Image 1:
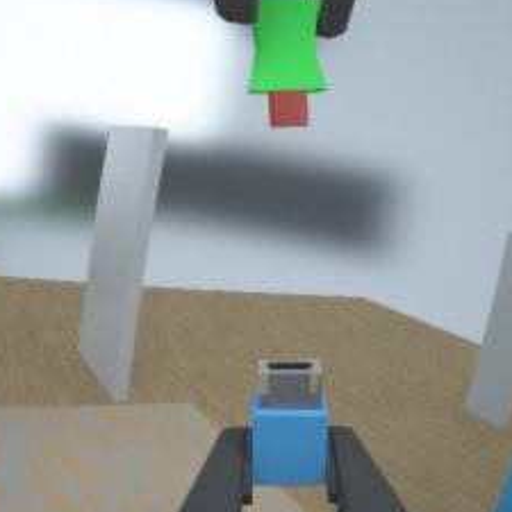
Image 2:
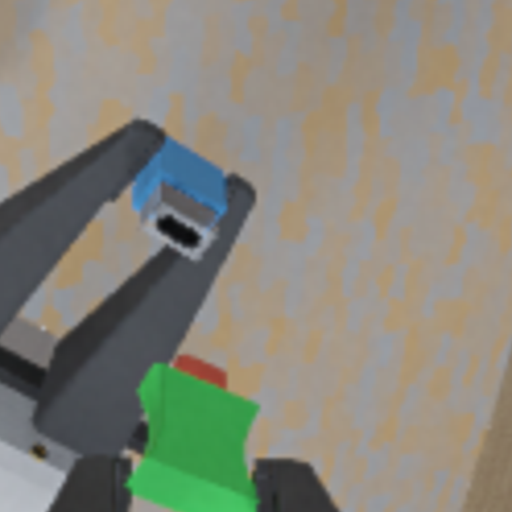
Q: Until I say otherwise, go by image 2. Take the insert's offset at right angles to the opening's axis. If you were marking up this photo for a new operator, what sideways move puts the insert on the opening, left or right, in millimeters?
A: Left, 4 mm

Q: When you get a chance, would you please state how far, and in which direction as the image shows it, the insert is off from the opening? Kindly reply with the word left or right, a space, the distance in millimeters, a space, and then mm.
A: right 4 mm

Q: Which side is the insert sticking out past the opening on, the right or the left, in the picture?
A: right

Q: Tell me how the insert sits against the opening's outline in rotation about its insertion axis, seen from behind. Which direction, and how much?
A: Counterclockwise, 8 degrees

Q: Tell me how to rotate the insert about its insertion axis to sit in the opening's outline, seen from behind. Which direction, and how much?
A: Clockwise, 8 degrees

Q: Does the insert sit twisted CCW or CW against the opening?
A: It sits twisted 8° CCW.

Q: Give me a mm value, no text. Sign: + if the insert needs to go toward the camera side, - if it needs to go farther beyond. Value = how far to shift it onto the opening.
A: -6

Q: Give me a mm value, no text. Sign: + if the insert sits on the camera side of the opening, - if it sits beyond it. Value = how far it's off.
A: 6

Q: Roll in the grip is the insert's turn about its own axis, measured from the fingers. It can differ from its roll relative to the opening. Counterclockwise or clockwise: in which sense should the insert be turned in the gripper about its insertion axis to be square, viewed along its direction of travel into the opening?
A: Counterclockwise

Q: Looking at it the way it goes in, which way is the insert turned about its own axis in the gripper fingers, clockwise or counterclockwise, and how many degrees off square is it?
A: 24° clockwise

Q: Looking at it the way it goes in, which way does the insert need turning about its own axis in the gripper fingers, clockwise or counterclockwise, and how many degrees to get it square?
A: 24° counterclockwise

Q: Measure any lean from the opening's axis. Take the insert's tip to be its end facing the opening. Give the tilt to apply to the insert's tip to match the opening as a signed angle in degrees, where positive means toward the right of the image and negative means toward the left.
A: -3°

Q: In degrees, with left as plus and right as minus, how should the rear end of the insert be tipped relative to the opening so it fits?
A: -3°

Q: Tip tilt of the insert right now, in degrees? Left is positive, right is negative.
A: -3°
